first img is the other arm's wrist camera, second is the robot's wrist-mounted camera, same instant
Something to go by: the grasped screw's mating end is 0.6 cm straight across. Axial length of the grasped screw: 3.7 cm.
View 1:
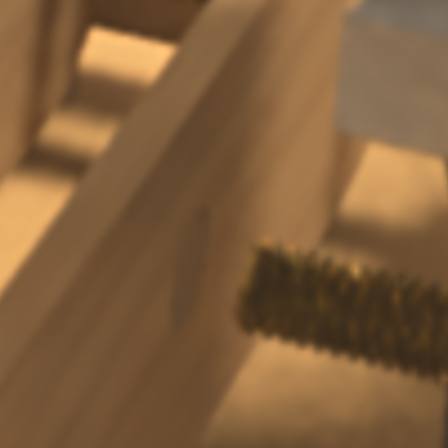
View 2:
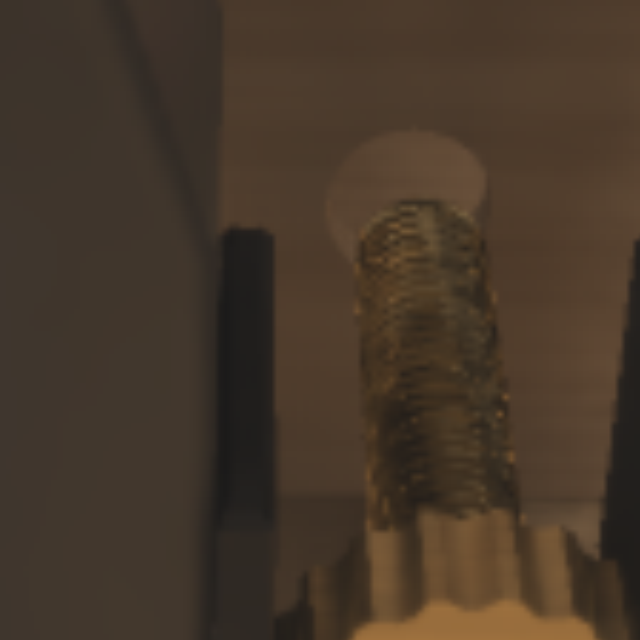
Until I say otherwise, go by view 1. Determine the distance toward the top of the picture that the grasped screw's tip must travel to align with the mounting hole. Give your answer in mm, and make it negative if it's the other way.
0

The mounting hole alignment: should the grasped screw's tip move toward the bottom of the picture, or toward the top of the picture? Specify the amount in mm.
0 mm

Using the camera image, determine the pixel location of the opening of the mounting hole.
[191, 267]

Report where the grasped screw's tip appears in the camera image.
[249, 285]

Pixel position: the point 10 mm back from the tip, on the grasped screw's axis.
[412, 327]

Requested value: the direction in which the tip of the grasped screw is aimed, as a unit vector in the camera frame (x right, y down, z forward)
[-0.90, -0.18, 0.39]

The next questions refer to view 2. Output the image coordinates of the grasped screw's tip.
[420, 254]

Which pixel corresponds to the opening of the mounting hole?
[408, 206]

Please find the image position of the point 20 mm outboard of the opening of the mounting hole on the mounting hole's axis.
[430, 440]

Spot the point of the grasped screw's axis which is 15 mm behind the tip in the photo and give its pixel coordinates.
[437, 432]

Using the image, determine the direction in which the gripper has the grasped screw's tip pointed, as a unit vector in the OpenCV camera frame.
[0.01, -0.65, 0.76]

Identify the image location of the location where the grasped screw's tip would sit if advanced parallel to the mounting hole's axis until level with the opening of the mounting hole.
[417, 216]

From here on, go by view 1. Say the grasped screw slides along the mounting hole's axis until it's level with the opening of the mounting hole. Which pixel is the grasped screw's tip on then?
[192, 270]
